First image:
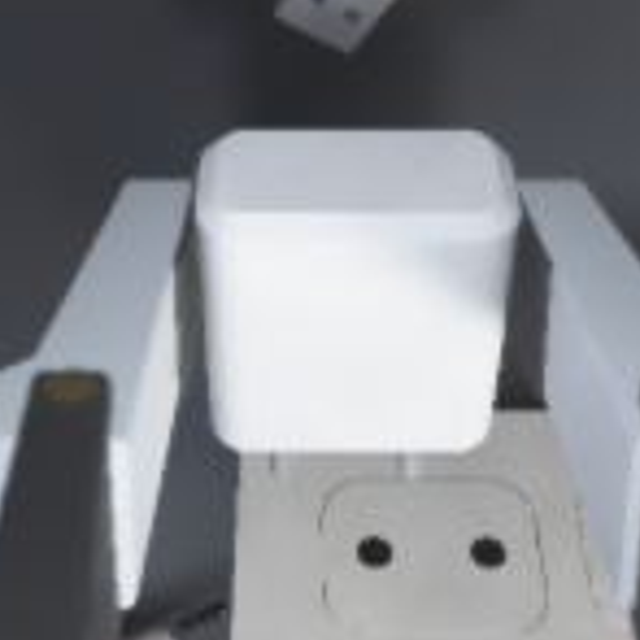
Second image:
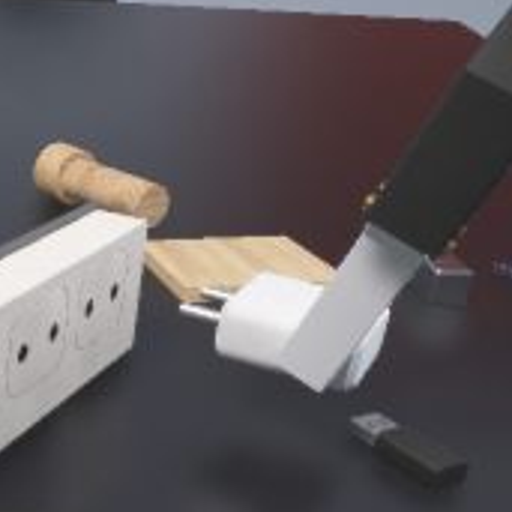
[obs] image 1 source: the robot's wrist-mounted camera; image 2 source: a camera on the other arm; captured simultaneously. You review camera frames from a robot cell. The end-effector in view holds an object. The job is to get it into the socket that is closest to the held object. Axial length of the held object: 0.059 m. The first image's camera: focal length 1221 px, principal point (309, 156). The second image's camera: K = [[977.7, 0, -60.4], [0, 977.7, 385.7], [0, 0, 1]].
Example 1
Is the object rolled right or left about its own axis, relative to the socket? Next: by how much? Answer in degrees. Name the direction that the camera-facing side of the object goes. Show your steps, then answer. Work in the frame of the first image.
Across its tip, its midline runs from (270, 469) to (423, 469)
Matched to the socket, that would run from (270, 469) to (423, 469)
So it's rolled about 0°
Final answer: 0°

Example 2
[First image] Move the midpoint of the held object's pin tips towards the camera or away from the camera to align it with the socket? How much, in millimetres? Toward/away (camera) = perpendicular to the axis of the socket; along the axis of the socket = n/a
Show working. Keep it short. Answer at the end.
The first image: tip at (347, 469), socket at (431, 552)
The second image: tip at (192, 299), socket at (102, 300)
Let g be the gap along the axis, d the offset away from the first image's camera, and s the offset to the right in the first image
s ≈ -14.4 mm
In the first image it looks 9.8 mm out along the axis: 0.53 g + 0.84 d + 0.05 s = 9.8
In the second image it looks 29.0 mm out along the axis: 0.93 g + 0.11 d - 0.36 s = 29.0
Solving: g = 26.1 mm, d = -3.9 mm
Final answer: 3.9 mm away

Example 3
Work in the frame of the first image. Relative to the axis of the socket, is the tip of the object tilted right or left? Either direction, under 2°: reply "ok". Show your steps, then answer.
Tip at (347, 469)
50 mm back along its center line: (355, 224)
If it were straight, that would be at (358, 230)
The difference has a component of 3.7 px left
At about 7.99 px/mm, that's 3.7 / 7.99 = 0.5 mm
Its rear end leans asin(0.5 / 50) = 1° that way, so its tip points right
Final answer: ok
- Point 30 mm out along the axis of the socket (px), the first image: (445, 442)
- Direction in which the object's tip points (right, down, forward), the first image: [0.00, 0.78, 0.63]
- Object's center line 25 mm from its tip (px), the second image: (264, 319)
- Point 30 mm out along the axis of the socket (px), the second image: (184, 322)
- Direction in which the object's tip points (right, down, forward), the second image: [-0.82, -0.30, 0.48]
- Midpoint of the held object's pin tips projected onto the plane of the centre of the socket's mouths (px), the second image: (121, 281)
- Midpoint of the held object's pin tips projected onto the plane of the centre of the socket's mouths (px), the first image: (343, 563)
